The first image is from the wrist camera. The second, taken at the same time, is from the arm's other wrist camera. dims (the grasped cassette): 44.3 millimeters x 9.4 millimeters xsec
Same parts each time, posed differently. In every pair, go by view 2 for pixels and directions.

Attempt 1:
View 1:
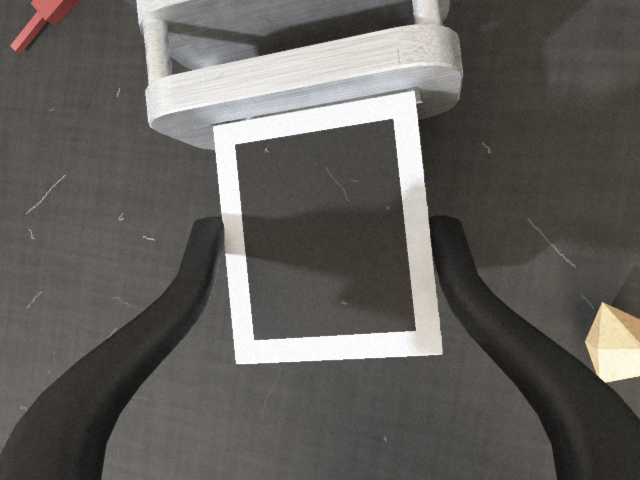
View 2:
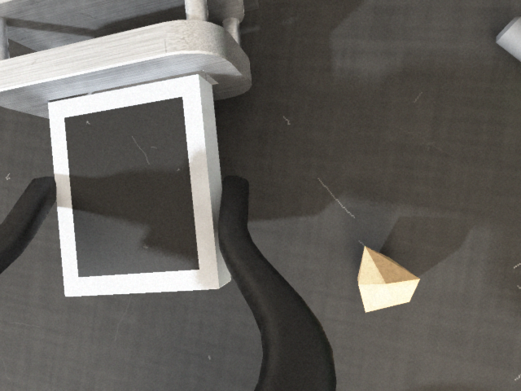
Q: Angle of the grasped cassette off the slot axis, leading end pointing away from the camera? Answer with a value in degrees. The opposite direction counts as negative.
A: 0

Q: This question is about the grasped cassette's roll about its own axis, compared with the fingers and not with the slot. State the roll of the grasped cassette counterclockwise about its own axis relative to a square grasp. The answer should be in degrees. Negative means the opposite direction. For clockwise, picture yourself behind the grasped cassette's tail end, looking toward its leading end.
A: 13

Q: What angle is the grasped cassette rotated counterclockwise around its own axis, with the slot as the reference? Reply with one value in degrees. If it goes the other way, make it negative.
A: 0
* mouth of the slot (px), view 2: [131, 92]
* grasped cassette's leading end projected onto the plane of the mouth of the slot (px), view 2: [129, 92]

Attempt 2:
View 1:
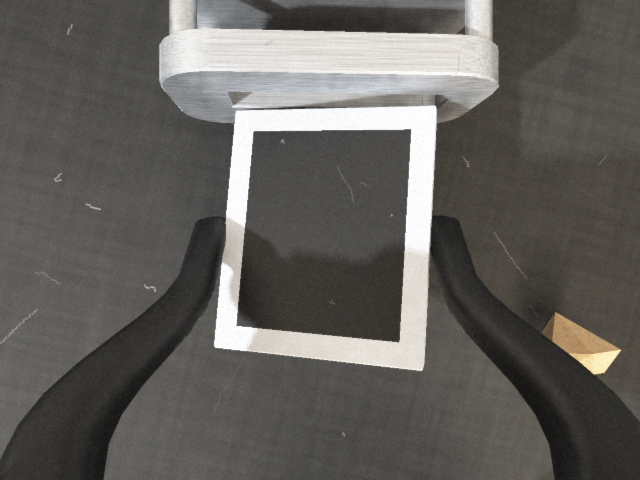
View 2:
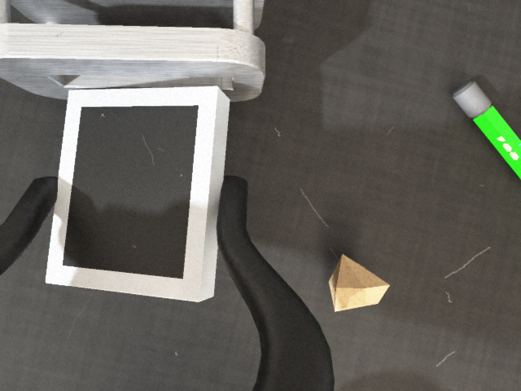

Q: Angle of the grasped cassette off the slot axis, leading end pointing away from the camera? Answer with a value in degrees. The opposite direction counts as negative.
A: 4

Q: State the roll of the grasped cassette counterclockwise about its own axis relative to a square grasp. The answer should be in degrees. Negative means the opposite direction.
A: 13

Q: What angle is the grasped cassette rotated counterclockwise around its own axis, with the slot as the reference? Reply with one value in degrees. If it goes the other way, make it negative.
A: 18
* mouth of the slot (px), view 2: [145, 82]
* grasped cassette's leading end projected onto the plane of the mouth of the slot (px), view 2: [148, 87]
